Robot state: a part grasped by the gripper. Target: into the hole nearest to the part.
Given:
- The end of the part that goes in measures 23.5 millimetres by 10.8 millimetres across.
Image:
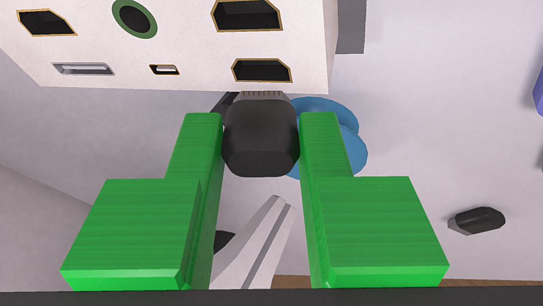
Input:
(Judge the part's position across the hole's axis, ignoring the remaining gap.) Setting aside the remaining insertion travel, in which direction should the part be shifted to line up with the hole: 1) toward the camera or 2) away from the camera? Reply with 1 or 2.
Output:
1

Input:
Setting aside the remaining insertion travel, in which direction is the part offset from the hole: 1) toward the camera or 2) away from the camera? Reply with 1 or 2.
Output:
2

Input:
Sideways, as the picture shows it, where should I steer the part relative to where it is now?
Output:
Further left

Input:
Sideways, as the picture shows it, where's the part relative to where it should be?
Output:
Too far right

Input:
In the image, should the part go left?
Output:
Yes

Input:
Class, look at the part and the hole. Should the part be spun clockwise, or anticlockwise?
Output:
anticlockwise

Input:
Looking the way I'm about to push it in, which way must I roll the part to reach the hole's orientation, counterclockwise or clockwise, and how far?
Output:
Counterclockwise, 9°.

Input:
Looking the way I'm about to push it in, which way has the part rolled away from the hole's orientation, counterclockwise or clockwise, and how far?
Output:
Clockwise, 9°.

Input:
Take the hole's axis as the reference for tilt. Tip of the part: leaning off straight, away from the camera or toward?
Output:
Away

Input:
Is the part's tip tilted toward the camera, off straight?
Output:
No.

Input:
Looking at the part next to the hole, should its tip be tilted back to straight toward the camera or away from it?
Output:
Its tip should be tilted back toward the camera.

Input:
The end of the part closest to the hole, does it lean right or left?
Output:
It leans left.
